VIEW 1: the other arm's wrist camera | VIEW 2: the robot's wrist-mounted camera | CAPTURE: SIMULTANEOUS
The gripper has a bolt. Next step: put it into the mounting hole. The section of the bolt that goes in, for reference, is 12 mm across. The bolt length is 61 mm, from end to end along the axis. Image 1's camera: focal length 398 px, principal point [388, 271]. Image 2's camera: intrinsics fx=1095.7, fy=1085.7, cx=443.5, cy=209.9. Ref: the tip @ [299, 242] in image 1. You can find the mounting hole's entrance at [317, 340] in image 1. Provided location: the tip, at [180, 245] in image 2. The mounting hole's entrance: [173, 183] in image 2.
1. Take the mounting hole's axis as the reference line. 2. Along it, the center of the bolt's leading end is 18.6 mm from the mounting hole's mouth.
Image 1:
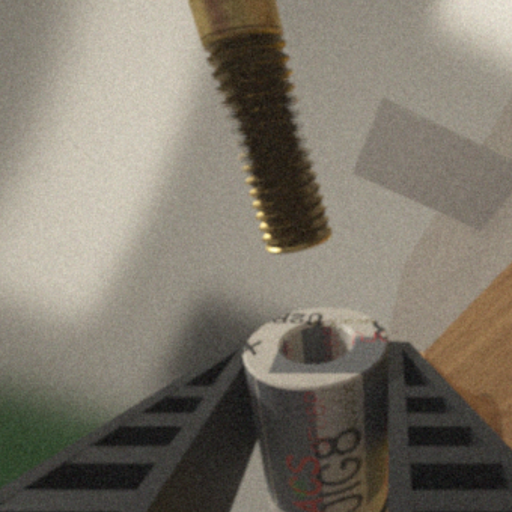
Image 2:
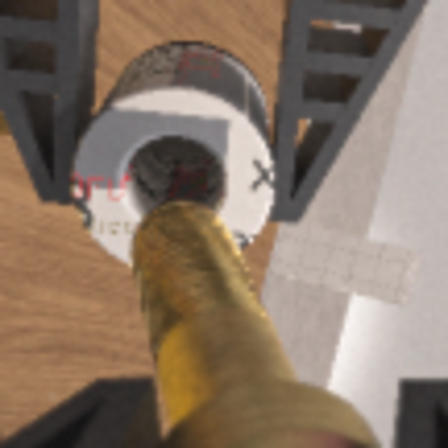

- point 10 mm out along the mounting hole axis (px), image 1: [313, 292]
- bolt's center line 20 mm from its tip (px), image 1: [266, 120]
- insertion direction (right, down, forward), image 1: [0.00, 0.92, 0.40]
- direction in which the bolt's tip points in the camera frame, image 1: [0.18, 0.91, 0.37]
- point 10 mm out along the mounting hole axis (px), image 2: [168, 205]
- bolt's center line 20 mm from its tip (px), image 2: [204, 314]
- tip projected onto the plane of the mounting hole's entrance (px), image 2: [188, 201]
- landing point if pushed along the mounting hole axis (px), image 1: [308, 333]
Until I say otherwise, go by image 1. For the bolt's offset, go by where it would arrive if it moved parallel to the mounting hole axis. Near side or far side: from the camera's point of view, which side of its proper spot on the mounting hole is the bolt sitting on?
Far side
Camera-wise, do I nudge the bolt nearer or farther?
nearer
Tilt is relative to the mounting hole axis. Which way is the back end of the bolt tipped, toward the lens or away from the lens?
Away from the lens
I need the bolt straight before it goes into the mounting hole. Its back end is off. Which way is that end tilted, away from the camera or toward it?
Away from the camera.
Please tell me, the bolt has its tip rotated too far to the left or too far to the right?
Too far to the right.
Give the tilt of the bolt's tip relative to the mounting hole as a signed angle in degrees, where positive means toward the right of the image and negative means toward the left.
+10°
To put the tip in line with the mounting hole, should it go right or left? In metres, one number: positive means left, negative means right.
-0.0016
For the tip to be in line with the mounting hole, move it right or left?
right
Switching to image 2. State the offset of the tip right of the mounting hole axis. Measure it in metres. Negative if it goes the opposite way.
0.0024
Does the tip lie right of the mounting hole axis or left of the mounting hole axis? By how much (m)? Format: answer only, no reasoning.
0.0024 m right
